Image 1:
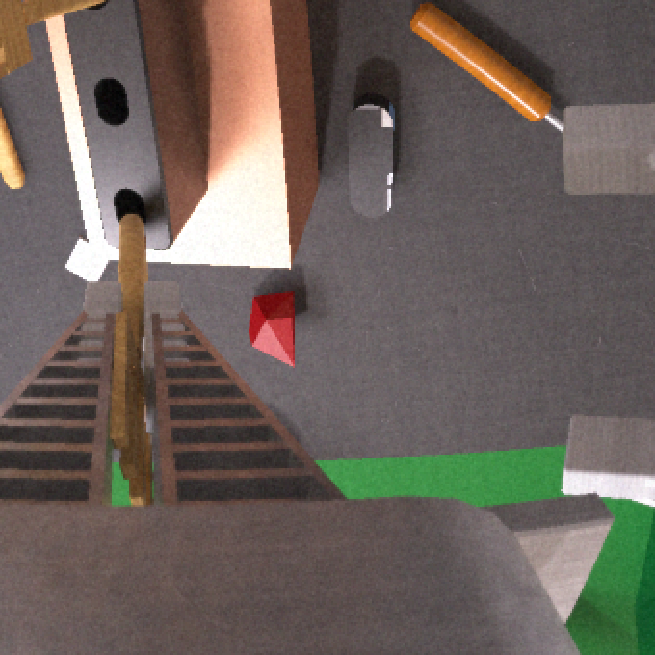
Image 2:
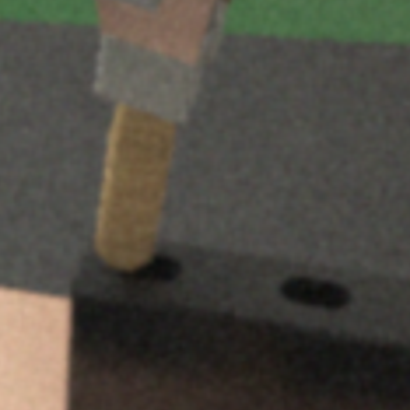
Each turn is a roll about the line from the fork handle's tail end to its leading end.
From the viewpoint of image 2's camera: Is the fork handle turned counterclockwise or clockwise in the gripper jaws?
counterclockwise
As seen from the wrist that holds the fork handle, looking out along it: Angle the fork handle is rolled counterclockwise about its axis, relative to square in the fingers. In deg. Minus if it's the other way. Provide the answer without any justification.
13
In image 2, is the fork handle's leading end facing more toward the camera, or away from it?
away
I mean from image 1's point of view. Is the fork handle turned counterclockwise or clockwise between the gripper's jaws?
counterclockwise
